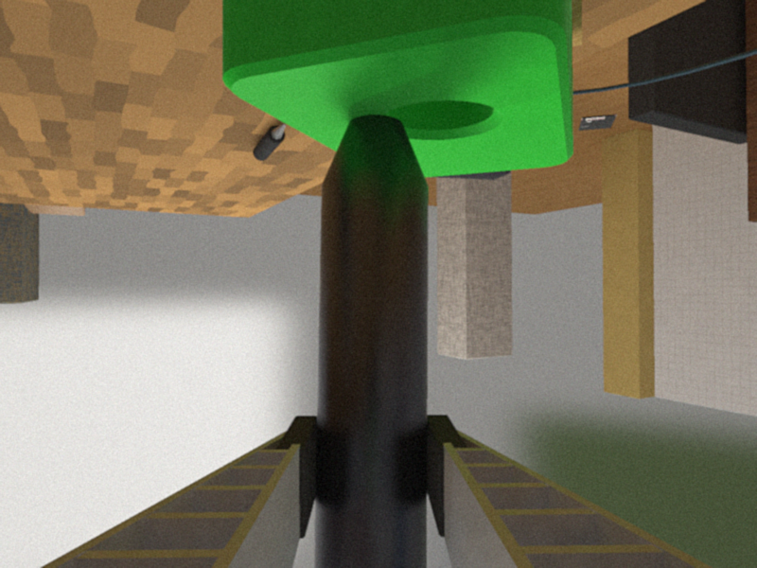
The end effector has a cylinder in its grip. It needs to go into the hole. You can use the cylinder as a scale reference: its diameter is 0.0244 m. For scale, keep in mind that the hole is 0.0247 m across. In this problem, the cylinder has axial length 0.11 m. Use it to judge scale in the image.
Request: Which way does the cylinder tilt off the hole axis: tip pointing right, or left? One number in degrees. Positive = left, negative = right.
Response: -1
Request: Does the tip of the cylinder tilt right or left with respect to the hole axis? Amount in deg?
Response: Right, 1°
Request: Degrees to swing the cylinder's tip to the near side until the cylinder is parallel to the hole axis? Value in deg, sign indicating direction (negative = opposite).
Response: 4
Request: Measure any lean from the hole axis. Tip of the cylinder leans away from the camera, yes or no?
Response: Yes
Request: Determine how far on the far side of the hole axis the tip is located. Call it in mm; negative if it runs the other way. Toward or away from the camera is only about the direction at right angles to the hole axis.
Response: -0.9
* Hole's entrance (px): (439, 122)
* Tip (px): (375, 125)
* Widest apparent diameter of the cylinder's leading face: 54 px
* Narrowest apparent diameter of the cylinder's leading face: 20 px
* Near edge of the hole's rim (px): (442, 103)
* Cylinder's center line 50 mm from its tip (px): (373, 343)
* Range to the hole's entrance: 12.8 cm
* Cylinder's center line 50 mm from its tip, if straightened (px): (376, 342)
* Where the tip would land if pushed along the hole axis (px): (375, 122)
